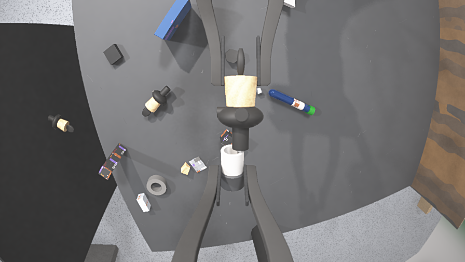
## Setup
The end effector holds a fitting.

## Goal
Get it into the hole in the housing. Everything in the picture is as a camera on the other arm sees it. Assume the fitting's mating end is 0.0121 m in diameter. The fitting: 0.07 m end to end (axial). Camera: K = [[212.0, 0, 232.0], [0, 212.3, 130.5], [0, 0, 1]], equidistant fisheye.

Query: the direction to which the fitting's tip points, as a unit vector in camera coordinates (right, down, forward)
[0.00, 0.98, 0.17]
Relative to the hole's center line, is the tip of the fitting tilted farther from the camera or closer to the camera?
Closer
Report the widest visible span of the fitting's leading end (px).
16 px
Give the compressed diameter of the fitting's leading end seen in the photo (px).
4 px
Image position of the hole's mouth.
(232, 150)
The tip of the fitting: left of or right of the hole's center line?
Right
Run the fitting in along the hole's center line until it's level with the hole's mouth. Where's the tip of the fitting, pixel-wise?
(240, 150)
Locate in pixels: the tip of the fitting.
(240, 148)
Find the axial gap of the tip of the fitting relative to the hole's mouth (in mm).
1.7 mm
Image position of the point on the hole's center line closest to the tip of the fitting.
(232, 148)
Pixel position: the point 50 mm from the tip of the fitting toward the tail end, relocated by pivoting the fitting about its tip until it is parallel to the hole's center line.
(241, 79)
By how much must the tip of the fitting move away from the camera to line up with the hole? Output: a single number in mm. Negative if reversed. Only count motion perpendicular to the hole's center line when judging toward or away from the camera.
1.0
